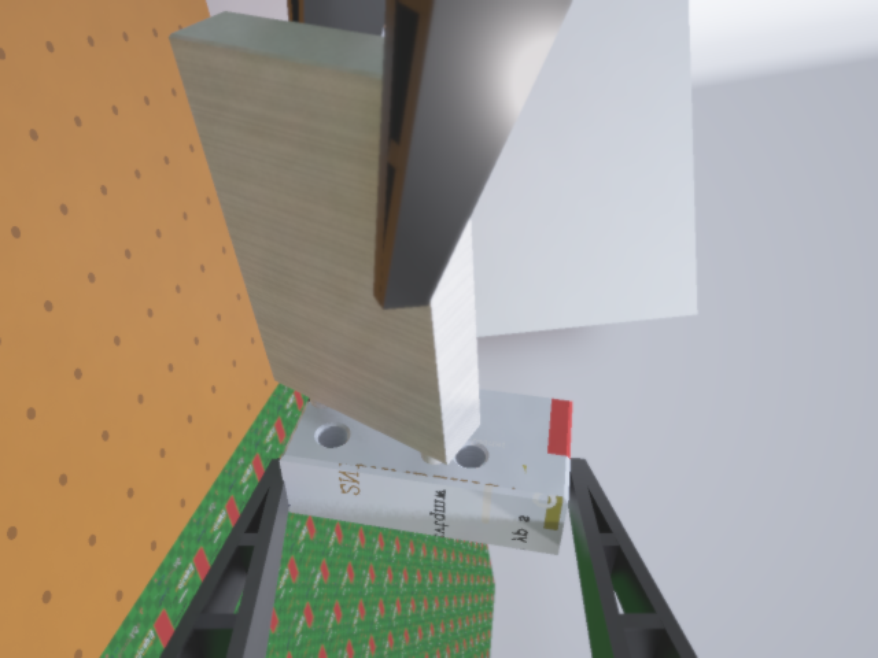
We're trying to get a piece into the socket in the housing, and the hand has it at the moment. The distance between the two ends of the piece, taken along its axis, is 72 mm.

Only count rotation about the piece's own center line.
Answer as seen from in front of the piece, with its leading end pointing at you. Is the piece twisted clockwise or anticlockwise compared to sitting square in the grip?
Clockwise

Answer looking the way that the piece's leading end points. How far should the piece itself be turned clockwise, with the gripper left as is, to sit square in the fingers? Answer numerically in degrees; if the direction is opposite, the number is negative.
+31

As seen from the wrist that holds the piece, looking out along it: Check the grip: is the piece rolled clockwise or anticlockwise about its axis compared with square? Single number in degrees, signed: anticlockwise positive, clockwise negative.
+31
